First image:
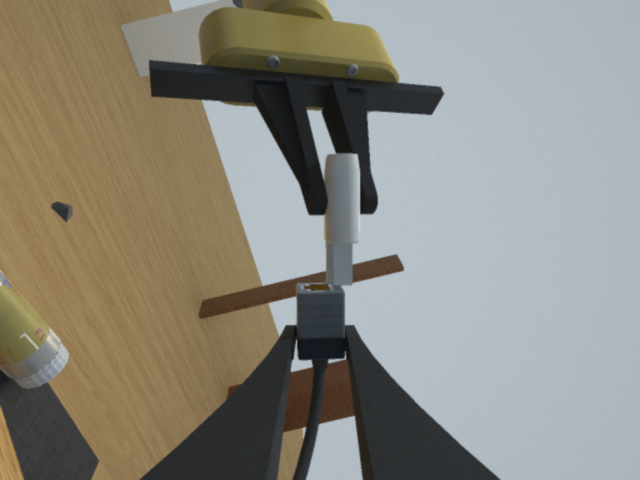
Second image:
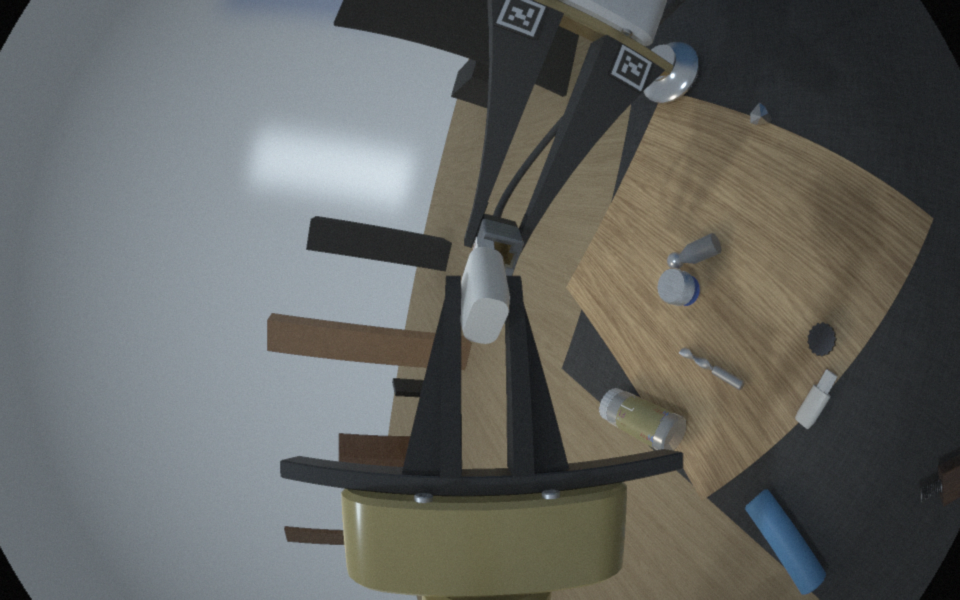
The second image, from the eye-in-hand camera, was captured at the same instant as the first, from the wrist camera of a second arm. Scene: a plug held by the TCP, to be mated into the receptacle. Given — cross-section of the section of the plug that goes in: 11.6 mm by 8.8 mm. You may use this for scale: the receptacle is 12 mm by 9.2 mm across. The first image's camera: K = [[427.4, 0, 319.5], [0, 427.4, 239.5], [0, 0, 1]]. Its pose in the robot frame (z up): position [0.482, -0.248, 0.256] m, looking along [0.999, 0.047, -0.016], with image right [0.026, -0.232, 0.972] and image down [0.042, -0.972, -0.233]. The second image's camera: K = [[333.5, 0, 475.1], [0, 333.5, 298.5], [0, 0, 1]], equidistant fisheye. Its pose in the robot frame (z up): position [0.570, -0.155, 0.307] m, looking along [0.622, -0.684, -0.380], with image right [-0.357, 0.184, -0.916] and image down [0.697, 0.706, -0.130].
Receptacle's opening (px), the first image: (319, 287)
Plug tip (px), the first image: (341, 282)
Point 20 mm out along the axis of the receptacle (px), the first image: (319, 232)
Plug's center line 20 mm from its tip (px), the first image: (341, 227)
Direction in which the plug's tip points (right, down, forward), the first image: [0.01, 1.00, 0.09]
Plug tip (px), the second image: (480, 251)
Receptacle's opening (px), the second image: (498, 256)
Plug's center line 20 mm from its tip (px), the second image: (482, 276)
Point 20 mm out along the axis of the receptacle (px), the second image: (503, 281)
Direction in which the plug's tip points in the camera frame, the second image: [-0.02, -0.56, 0.83]
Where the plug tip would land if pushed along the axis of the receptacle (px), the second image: (480, 249)
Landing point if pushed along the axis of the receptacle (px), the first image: (341, 287)
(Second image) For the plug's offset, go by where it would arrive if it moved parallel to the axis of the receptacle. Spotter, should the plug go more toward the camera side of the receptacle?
No
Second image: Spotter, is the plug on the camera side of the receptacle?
Yes
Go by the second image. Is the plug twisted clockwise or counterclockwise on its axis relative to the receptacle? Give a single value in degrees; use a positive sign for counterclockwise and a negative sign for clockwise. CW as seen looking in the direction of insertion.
-2
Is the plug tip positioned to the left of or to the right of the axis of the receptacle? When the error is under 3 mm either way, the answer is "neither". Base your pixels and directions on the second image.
Left
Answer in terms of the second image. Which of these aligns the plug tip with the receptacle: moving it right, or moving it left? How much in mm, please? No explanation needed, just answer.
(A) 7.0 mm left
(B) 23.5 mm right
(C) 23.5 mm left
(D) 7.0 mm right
D
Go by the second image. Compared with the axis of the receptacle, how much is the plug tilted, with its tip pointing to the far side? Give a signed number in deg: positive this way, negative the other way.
0
